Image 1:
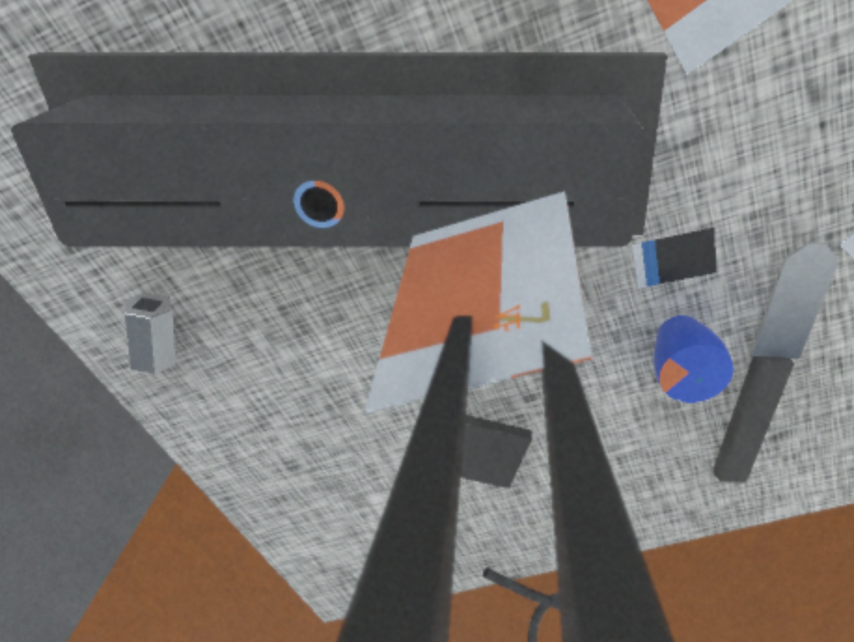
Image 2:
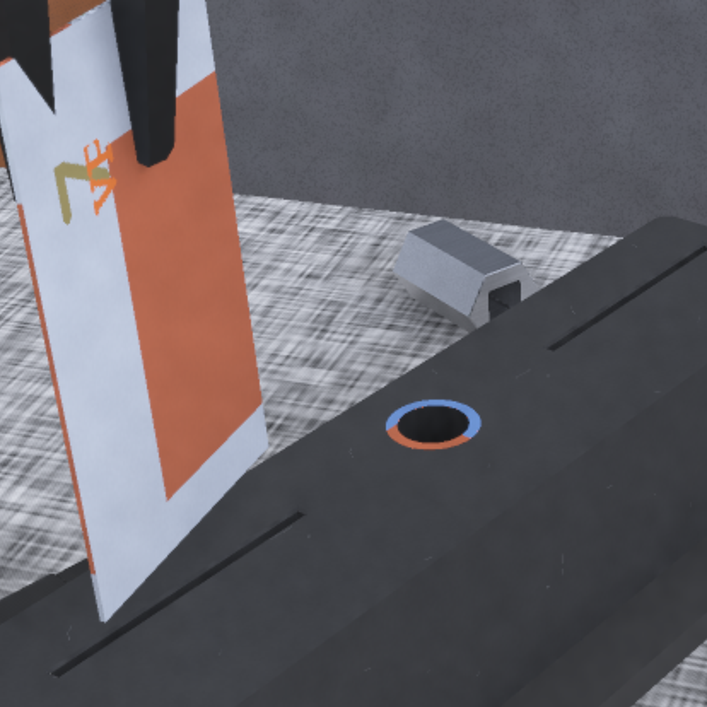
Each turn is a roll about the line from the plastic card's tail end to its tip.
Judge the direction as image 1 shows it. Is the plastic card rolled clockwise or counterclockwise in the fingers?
Counterclockwise
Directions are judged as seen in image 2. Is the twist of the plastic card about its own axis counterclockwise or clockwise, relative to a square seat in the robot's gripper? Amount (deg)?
Counterclockwise, 18.1°
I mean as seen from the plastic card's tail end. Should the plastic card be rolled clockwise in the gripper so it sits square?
Yes
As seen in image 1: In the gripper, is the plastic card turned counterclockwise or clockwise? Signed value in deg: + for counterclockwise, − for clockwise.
+18.1
